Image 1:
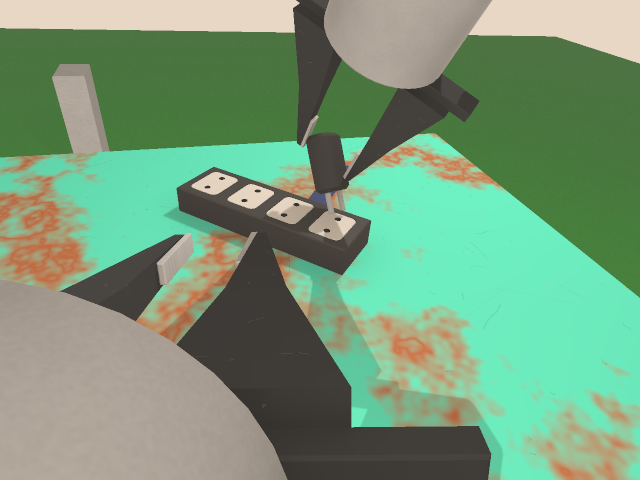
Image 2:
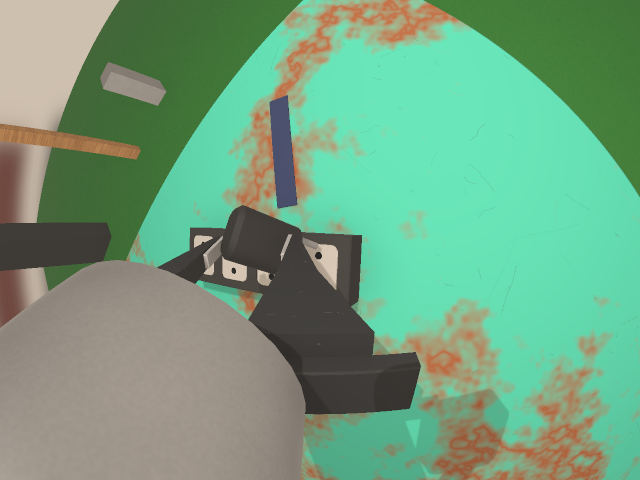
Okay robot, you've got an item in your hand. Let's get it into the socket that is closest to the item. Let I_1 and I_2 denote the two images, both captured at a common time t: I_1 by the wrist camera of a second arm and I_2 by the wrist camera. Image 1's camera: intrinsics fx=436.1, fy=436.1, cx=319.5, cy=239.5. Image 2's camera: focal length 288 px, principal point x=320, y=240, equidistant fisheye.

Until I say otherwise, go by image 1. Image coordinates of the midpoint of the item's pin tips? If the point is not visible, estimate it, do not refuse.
x=337, y=212
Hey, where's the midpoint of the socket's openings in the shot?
x=332, y=224
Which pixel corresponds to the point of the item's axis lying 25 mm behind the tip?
x=331, y=180
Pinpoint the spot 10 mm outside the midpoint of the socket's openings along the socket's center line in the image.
x=333, y=213
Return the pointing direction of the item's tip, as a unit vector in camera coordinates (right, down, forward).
[0.20, 0.98, 0.11]
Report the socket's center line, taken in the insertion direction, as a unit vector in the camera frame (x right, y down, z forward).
[-0.07, 0.81, 0.59]
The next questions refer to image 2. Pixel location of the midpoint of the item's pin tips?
x=313, y=260
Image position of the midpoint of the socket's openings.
x=318, y=269
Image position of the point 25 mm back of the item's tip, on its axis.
x=281, y=249
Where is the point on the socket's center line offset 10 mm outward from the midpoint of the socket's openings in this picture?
x=311, y=271
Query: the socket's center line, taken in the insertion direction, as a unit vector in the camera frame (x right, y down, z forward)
[0.43, -0.03, 0.90]
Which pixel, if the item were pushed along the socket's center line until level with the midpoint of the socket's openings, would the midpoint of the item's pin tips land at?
x=318, y=259
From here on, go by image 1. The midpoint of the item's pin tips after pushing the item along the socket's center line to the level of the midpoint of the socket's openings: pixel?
x=336, y=220
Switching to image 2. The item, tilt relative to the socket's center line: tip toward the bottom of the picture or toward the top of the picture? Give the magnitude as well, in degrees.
26° down
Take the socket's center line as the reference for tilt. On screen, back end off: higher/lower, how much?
Higher, 26°
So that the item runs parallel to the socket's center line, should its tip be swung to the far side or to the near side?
Far side
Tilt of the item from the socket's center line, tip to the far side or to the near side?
Near side
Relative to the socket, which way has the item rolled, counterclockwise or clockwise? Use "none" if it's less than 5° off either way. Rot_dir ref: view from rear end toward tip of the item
none
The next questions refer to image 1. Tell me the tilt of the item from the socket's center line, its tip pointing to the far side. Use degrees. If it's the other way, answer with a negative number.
-29
